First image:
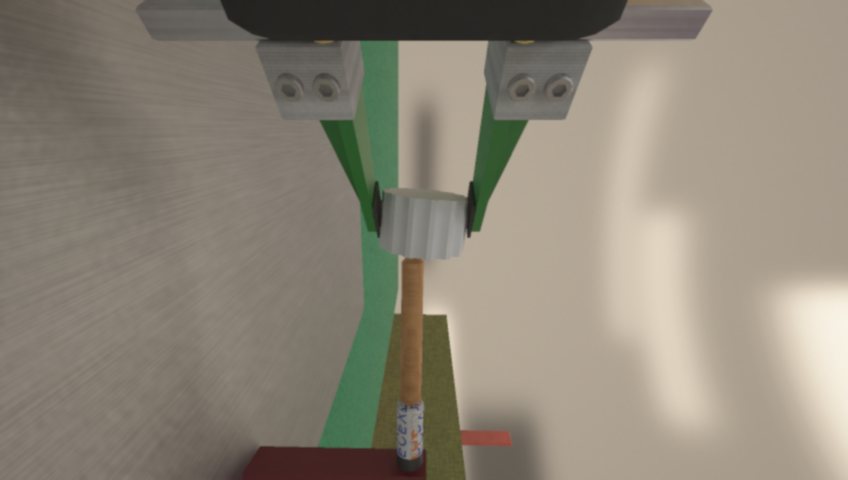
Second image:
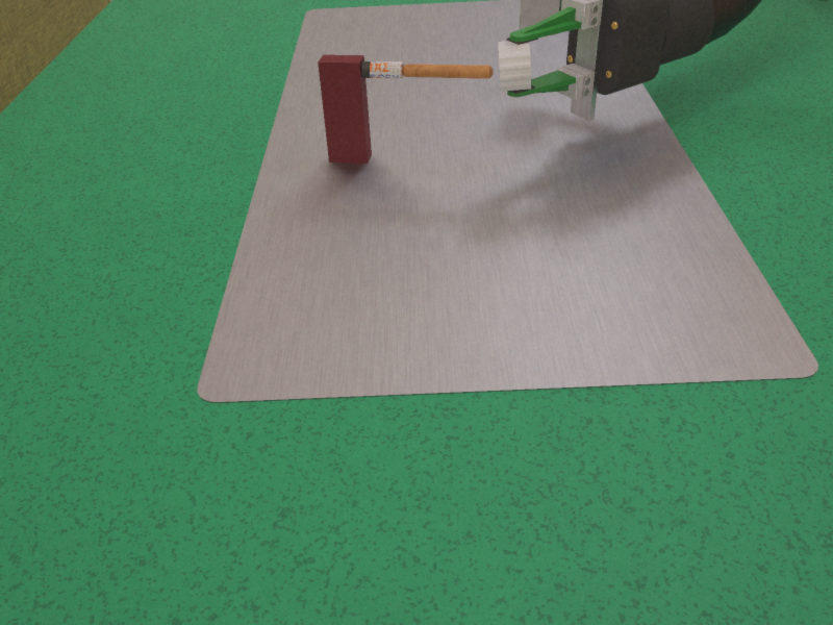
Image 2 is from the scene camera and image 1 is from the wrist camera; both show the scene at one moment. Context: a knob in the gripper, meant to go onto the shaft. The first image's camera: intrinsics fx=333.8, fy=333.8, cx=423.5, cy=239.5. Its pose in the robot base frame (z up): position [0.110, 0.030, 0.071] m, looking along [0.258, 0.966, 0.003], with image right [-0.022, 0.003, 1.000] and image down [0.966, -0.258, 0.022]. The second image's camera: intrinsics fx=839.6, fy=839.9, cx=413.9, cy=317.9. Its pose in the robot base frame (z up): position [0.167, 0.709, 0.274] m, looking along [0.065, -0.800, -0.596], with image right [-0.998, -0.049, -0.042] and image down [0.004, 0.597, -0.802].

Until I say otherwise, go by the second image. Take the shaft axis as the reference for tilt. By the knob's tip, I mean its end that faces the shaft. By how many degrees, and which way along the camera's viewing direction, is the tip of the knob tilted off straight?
4° toward the camera

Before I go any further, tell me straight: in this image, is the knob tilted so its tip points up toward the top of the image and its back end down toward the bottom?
No

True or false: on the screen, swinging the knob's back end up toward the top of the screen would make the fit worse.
True
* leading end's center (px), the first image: (421, 246)
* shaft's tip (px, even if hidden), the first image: (412, 256)
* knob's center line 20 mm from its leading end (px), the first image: (426, 194)
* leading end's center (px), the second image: (499, 66)
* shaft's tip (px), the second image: (492, 72)
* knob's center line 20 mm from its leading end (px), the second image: (529, 64)
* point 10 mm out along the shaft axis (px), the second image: (507, 72)
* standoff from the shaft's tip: 4.2 mm
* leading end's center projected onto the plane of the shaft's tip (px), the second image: (493, 66)
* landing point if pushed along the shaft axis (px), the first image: (420, 257)
